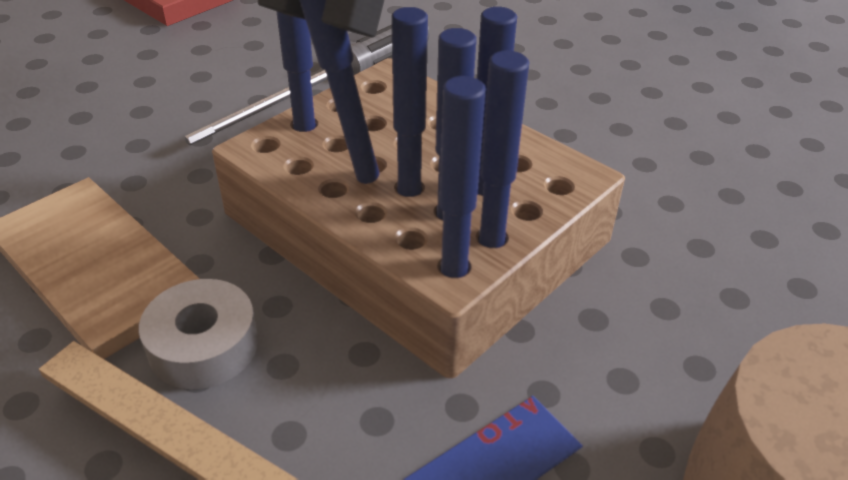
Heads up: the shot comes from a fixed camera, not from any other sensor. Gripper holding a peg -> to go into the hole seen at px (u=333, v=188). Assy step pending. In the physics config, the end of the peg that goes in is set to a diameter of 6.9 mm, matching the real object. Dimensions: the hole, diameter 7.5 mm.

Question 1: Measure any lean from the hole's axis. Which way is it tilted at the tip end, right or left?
right
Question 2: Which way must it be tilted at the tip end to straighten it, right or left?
left
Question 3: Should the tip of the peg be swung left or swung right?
It should be swung left.
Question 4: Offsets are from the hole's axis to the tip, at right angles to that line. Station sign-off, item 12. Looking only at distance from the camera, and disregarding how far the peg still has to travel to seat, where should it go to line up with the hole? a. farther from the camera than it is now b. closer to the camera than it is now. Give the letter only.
b
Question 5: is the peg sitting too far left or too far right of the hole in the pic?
too far right
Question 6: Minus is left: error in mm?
10.0 mm
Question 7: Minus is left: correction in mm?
-10.0 mm
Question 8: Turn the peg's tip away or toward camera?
toward
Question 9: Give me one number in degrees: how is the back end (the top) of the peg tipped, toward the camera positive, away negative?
+8°
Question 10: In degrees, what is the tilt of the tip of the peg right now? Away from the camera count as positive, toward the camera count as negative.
+8°
